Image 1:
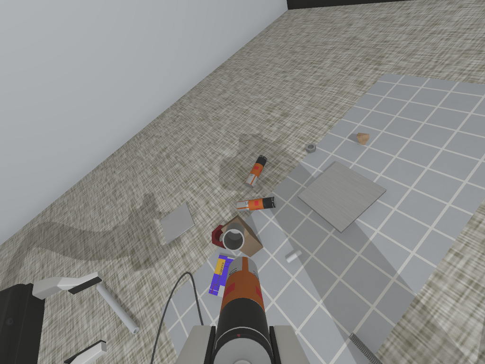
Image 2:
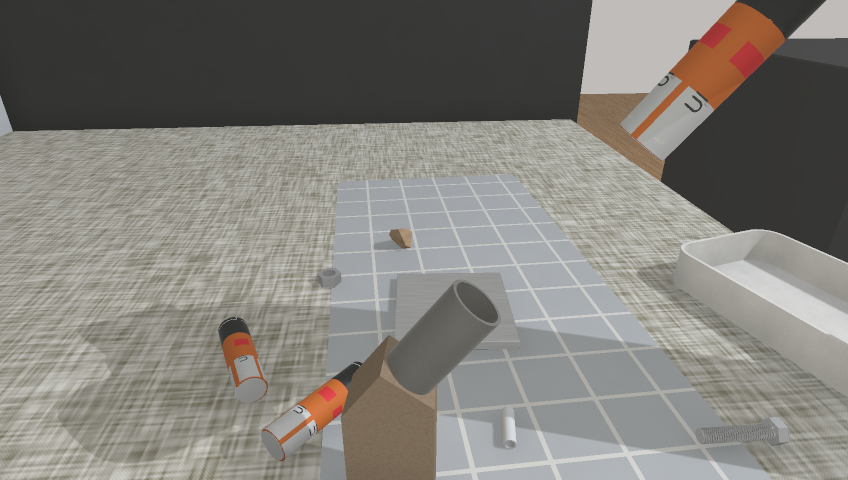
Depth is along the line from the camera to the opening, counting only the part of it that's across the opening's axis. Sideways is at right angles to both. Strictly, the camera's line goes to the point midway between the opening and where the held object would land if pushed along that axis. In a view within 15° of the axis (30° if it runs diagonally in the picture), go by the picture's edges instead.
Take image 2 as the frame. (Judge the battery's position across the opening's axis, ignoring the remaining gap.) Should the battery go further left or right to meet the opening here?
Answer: left
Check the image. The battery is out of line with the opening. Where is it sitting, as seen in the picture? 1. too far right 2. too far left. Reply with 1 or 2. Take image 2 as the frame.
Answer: 1
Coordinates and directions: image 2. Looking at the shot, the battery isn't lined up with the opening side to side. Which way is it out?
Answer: Right
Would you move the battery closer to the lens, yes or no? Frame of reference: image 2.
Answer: Yes
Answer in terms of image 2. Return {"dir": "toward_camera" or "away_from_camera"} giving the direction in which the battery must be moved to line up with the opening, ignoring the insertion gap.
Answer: {"dir": "toward_camera"}
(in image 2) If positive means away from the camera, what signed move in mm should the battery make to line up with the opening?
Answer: -9.7 mm
